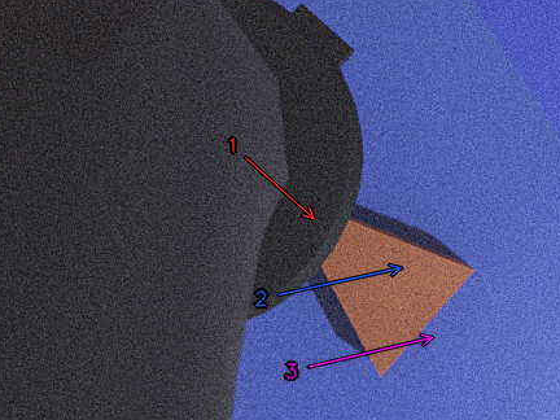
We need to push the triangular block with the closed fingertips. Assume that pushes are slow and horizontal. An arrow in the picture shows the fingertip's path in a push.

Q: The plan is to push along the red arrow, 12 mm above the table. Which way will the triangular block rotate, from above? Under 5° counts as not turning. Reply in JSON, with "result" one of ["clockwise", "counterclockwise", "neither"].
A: {"result": "neither"}
